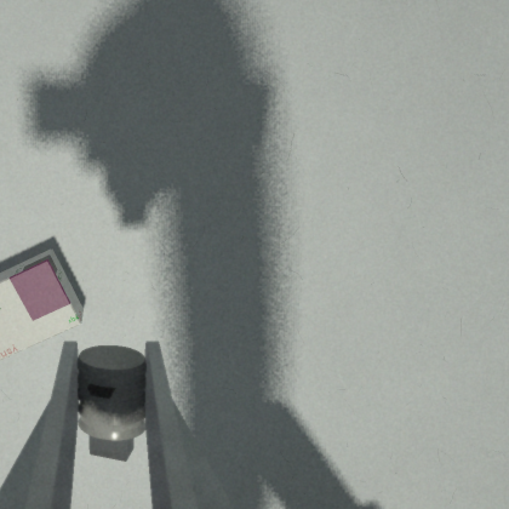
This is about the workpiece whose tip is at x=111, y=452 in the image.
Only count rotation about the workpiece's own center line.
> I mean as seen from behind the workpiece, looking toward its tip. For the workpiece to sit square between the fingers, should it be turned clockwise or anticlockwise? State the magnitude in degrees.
19.3 degrees anticlockwise
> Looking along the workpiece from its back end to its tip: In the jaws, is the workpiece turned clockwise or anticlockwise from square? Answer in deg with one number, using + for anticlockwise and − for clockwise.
-19.3
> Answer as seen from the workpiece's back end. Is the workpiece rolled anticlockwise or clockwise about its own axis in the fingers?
clockwise
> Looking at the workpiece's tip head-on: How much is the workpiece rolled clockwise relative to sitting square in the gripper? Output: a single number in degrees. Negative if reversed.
-19.3
